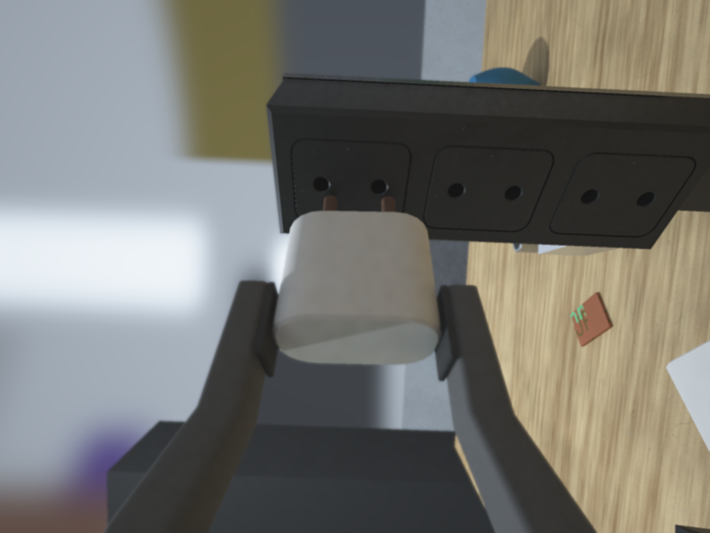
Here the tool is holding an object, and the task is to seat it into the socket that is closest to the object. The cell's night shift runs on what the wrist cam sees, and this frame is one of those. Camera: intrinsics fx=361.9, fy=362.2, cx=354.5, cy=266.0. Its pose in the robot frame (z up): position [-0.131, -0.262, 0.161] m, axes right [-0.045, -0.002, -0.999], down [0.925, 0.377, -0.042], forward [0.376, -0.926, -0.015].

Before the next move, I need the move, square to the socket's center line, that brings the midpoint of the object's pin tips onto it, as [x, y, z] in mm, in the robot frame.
[-3.7, 1.1, 3.2]
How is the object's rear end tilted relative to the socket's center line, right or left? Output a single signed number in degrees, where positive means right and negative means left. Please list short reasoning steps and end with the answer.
Leading end at (359, 199)
50 mm back along its center line: (356, 337)
If it were straight, that would be at (358, 309)
The difference has a component of 0.0 px right
At about 4.23 px/mm, that's 0.0 / 4.23 = 0.0 mm
Its rear end leans asin(0.0 / 50) = 0° that way
Answer: 0
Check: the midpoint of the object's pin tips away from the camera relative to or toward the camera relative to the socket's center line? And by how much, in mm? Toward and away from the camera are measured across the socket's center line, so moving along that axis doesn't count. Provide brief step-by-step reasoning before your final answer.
Leading end at (359, 199), socket at (350, 186)
Gap along the axis ≈ 1.8 mm
Pushed straight in, it lands at (359, 197)
Its miss has a component of 10.6 px away from the camera
Scale that way ≈ 2.72 px/mm
Offset = 10.6 / 2.72 = 3.9 mm
Answer: 3.9 mm away
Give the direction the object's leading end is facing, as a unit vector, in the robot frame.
[-0.51, -0.86, 0.00]
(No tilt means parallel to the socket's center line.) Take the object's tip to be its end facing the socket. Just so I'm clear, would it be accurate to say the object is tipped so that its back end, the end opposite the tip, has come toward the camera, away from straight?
No
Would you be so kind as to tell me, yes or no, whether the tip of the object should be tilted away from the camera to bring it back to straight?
Yes
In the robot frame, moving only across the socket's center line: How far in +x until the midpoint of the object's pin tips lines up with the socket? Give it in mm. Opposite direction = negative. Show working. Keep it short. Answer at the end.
Move right ≈ -3.2 mm, along [-0.01, 0.00, -1.00]
Move away from the camera ≈ -3.9 mm, along [0.95, -0.30, -0.01]
x: -3.2 × -0.01 + -3.9 × 0.95 = -3.7 mm
Answer: -3.7
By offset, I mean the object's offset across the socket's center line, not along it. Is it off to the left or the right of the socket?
right
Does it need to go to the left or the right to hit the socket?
left
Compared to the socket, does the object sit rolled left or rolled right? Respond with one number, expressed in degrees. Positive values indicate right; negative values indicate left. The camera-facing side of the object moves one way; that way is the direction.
-2
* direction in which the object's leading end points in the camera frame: [0.02, -0.79, 0.61]
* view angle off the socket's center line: 27 deg
